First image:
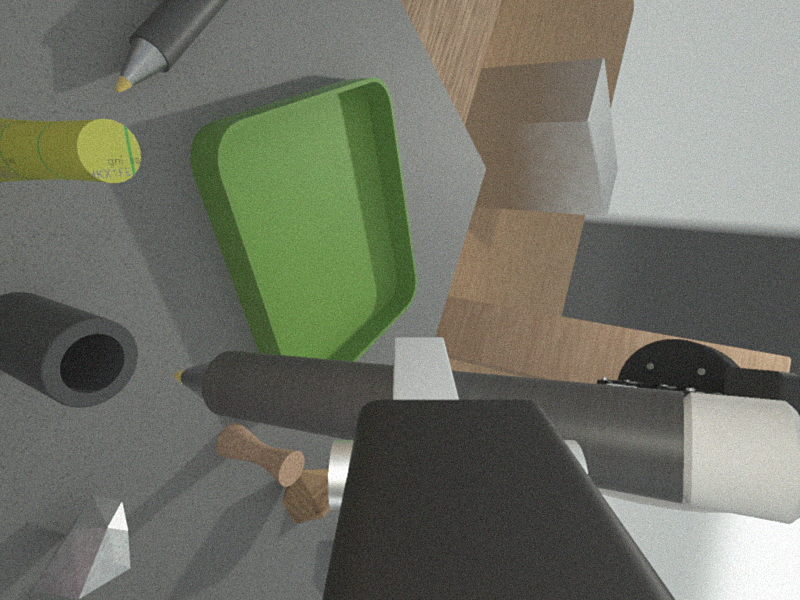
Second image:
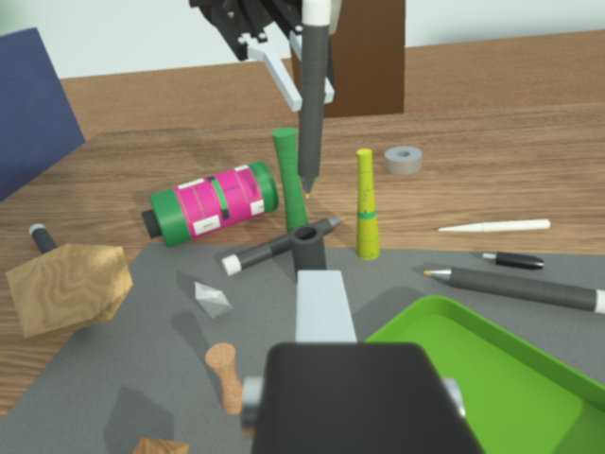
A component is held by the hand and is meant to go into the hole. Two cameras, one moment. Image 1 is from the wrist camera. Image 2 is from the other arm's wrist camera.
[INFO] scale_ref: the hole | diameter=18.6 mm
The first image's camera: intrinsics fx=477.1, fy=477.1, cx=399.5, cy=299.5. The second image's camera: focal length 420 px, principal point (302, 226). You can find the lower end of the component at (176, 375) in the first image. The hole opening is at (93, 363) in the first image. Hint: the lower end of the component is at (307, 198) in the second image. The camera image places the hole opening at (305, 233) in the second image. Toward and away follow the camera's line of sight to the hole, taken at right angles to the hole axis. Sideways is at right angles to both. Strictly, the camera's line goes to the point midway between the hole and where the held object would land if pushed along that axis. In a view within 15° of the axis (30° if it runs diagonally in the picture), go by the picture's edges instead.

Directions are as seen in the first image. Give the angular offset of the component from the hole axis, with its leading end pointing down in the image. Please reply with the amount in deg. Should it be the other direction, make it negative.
+8
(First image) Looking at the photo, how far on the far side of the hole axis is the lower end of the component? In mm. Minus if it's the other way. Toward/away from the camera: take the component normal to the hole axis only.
+1.5
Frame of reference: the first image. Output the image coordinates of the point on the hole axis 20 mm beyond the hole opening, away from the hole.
(130, 379)
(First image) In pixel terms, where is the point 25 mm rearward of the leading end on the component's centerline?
(239, 384)
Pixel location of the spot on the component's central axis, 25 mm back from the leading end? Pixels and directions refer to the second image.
(308, 168)
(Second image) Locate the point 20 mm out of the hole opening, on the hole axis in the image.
(302, 212)
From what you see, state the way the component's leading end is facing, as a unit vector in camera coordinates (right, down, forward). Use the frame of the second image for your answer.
[-0.04, 0.83, 0.56]
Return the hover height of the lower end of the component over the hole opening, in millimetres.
34.7
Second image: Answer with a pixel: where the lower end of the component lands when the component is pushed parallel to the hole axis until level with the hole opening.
(311, 235)
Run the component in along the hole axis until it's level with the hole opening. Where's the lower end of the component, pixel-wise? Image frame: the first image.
(108, 348)
